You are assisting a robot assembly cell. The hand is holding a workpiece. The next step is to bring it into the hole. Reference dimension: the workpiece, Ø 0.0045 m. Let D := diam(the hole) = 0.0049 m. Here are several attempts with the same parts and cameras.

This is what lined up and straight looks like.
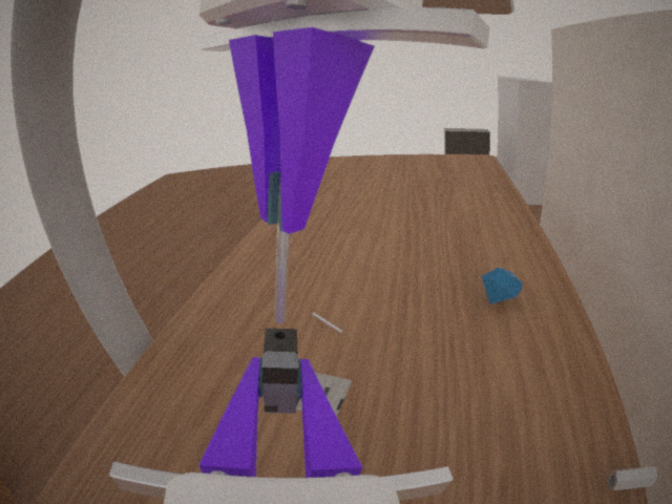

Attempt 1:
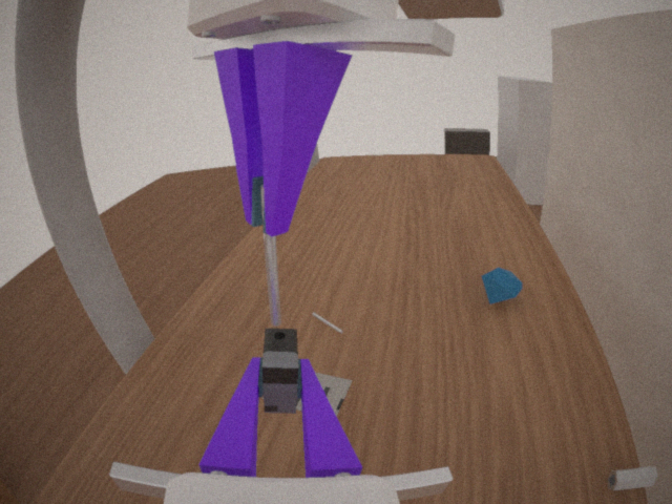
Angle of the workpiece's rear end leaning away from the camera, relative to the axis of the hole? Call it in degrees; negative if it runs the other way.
3
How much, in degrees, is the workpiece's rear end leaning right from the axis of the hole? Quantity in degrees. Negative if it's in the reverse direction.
-5
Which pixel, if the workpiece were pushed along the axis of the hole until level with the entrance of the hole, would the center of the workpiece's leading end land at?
[276, 332]

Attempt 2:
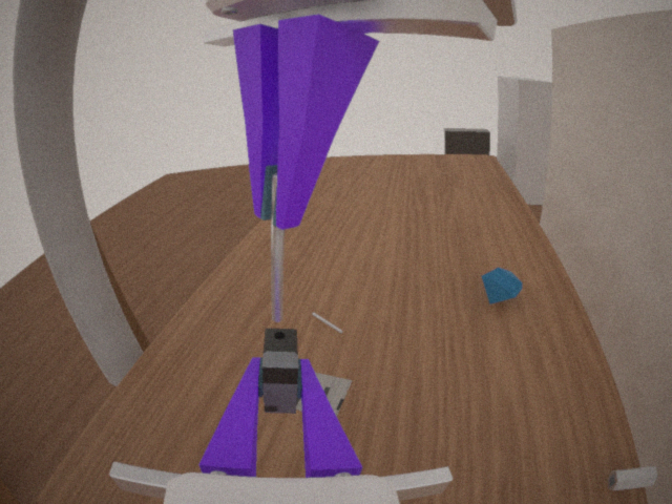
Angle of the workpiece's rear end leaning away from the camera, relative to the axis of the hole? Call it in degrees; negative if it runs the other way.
-1
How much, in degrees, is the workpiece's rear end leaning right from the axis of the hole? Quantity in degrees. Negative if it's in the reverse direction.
-1
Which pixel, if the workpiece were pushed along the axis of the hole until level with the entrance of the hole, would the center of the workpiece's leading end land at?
[277, 339]

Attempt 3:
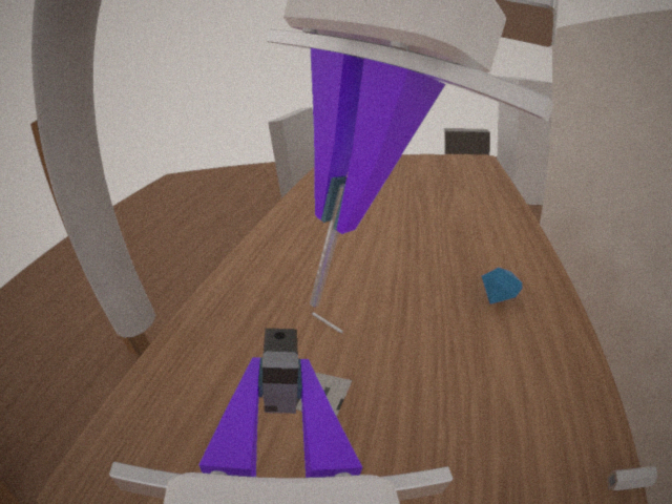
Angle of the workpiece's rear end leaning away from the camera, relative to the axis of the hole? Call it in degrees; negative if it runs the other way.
-6
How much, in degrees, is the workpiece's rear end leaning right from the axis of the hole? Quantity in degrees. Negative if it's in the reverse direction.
7
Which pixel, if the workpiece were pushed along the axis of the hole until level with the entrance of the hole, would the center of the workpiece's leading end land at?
[313, 313]

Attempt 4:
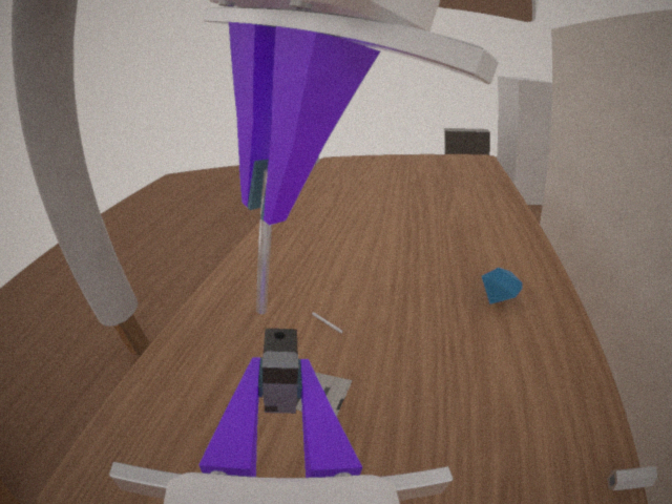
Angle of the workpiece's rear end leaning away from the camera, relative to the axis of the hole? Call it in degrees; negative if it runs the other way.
1
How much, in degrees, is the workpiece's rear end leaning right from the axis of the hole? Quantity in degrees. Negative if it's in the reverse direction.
2
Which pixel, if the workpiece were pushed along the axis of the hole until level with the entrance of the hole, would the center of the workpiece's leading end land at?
[261, 331]

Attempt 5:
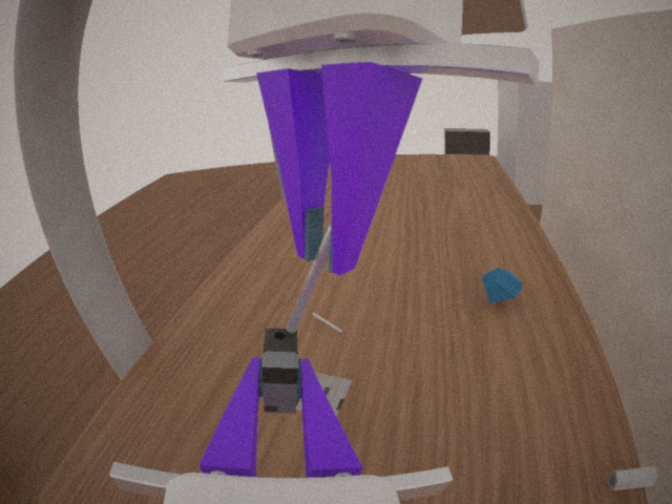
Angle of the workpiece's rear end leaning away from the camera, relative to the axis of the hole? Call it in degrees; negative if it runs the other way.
-15
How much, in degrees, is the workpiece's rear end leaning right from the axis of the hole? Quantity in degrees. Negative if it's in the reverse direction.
12
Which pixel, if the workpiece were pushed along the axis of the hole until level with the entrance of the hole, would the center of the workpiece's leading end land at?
[290, 330]

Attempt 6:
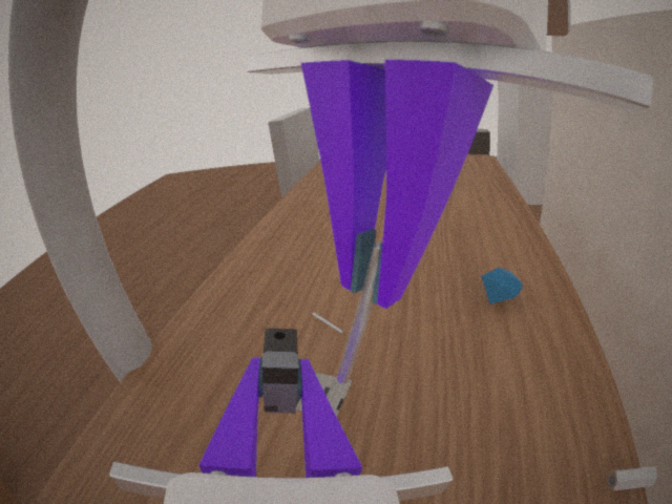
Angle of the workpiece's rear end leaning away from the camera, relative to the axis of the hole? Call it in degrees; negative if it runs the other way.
-4
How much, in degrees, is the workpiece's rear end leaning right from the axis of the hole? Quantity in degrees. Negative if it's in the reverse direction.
4
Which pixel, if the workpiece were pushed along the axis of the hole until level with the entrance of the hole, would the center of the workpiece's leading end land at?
[342, 380]

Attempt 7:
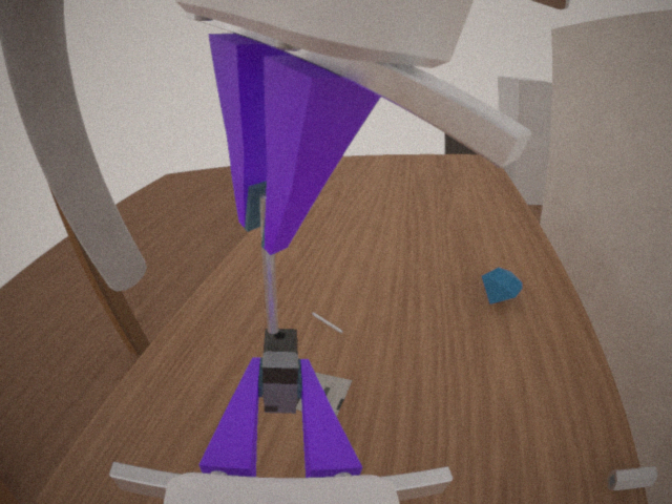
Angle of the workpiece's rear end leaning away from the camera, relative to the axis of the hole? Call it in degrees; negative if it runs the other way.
-3
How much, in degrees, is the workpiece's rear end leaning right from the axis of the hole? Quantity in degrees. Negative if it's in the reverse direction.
-3
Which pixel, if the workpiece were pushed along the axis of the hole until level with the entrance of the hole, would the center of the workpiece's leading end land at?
[273, 339]
